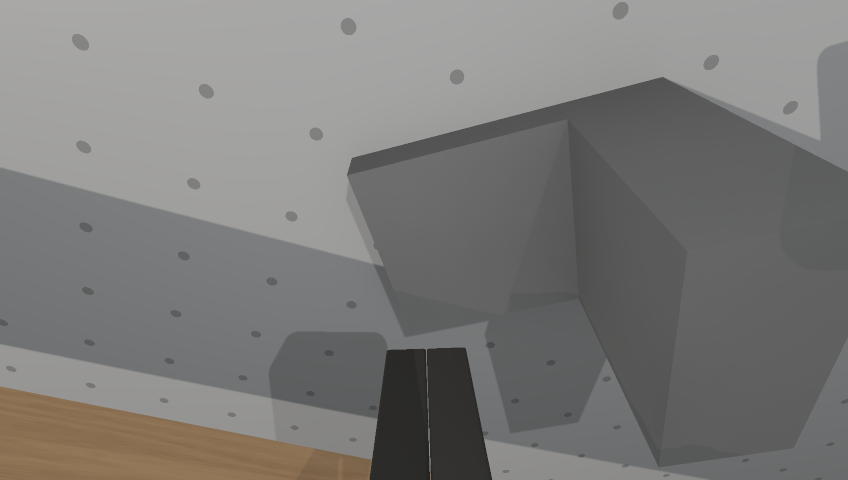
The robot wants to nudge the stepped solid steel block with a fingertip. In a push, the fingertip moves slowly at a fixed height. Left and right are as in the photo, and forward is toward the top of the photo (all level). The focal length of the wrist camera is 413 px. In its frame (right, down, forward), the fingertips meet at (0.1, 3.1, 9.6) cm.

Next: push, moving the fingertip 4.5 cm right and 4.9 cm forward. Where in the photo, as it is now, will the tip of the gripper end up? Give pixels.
(701, 180)

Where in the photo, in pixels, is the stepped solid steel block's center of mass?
(602, 249)

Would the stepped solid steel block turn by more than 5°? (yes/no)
yes
